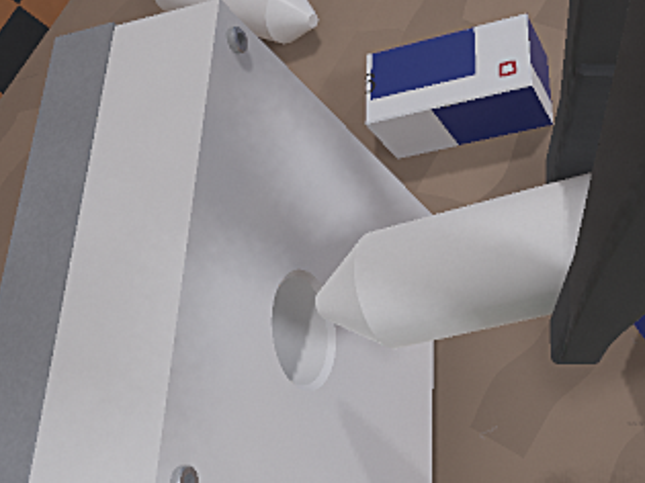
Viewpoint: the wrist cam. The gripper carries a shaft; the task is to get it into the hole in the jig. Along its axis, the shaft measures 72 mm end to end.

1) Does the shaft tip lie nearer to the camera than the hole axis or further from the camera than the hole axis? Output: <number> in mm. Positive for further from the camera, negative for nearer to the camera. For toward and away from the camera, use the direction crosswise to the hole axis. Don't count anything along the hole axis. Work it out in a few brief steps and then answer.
Leading end at (322,305), hole at (305,329)
Gap along the axis ≈ 10.0 mm
Pushed straight in, it lands at (274,311)
Its miss has a component of 29.0 px nearer to the camera
Scale that way ≈ 2.82 px/mm
Offset = 29.0 / 2.82 = 10.3 mm
Answer: -10.3

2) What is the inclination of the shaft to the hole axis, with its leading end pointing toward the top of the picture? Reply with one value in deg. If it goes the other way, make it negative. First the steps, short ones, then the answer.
Leading end at (322,305)
30 mm back along its center line: (476,267)
If it were straight, that would be at (479,283)
The difference has a component of 16.3 px toward the top of the picture
At about 5.91 px/mm, that's 16.3 / 5.91 = 2.8 mm
Its back end leans asin(2.8 / 30) = 5° that way, so its leading end points toward the bottom of the picture
Answer: -5

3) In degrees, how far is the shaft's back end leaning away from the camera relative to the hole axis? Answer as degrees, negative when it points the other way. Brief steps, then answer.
Leading end at (322,305)
30 mm back along its center line: (476,267)
If it were straight, that would be at (479,283)
The difference has a component of 0.9 px nearer to the camera
At about 1.87 px/mm, that's 0.9 / 1.87 = 0.5 mm
Its back end leans asin(0.5 / 30) = 1° that way, so its leading end points further from the camera
Answer: -1

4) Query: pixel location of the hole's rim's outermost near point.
(276,334)

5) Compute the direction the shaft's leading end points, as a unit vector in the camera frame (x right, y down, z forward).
[-0.92, 0.23, 0.30]

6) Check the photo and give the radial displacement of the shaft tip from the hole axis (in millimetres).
11.1
